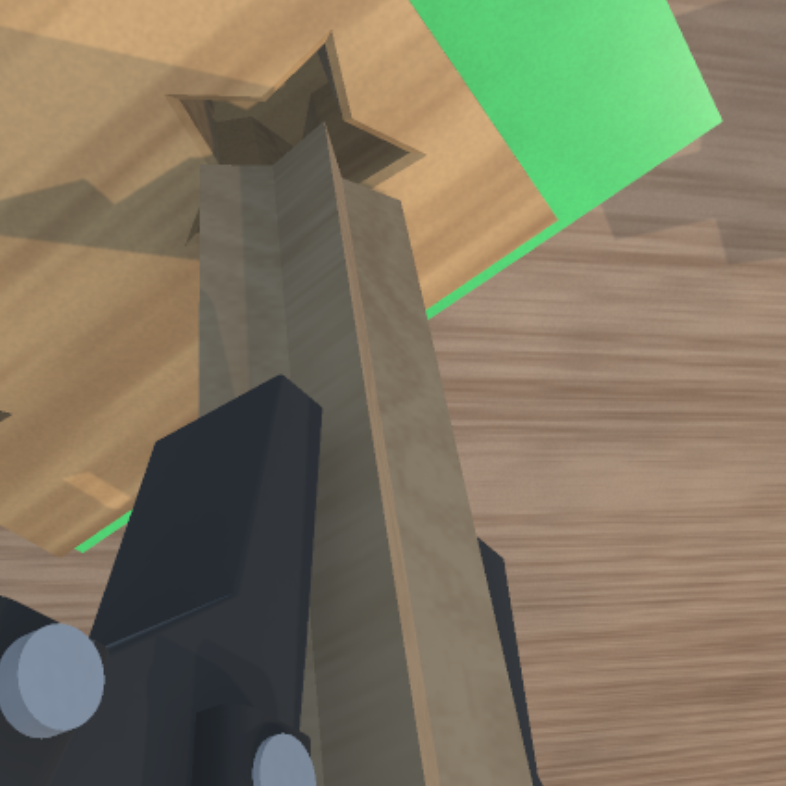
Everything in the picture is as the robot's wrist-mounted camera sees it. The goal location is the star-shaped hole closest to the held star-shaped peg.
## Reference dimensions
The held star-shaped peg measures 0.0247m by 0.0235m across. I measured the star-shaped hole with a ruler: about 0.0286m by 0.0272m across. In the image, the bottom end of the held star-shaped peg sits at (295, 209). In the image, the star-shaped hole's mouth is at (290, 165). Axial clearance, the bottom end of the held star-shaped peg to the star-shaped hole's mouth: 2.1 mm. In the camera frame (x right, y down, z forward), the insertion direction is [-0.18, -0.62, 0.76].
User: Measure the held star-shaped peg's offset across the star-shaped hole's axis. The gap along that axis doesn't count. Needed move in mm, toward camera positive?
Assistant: 4.8 mm
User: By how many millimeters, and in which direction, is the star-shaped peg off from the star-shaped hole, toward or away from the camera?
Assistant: 4.8 mm away from the camera
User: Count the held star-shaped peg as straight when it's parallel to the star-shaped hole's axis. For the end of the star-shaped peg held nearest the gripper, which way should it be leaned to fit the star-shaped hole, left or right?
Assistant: right
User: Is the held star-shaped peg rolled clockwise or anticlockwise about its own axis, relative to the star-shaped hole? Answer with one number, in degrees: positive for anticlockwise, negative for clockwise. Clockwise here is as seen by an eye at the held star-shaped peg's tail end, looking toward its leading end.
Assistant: 2
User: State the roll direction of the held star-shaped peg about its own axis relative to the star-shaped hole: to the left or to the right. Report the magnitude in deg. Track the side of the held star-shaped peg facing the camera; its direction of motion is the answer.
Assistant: left, 2°
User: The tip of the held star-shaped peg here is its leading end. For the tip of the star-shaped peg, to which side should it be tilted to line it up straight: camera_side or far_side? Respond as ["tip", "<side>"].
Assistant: ["tip", "far_side"]
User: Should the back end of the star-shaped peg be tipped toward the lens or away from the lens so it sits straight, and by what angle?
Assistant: Toward the lens, 9°
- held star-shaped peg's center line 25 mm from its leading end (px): (311, 364)
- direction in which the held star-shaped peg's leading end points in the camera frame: [-0.12, -0.75, 0.66]
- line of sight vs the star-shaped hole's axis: 28°
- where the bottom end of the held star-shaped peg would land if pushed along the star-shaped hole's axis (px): (293, 200)
